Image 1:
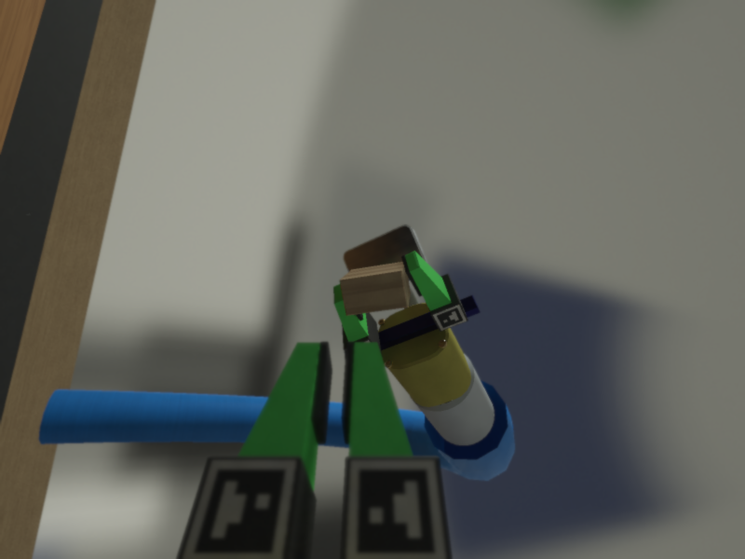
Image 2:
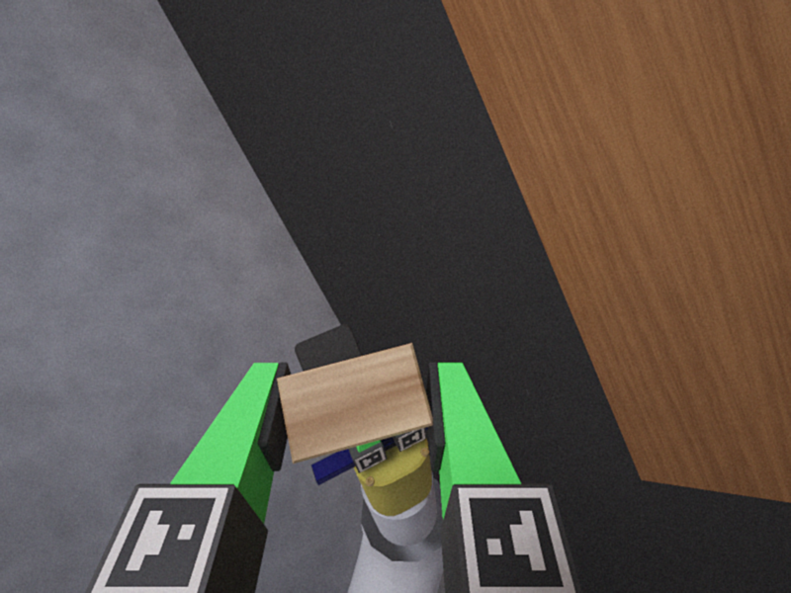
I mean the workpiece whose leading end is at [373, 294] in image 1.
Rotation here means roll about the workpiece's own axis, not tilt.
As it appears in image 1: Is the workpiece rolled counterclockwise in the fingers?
No
